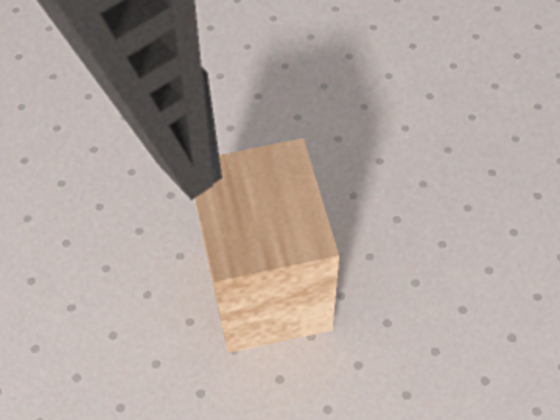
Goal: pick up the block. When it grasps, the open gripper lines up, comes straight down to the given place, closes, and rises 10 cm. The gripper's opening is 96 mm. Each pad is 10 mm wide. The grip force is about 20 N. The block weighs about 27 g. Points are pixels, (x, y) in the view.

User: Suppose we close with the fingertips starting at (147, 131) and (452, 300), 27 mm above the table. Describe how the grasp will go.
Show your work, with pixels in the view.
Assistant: Way in: clear.
The fingers overlap it by 15 mm from their tips.
They meet a corner or a slope.
That's too steep for friction to hold.
Answer: It slips out as the fingers close.
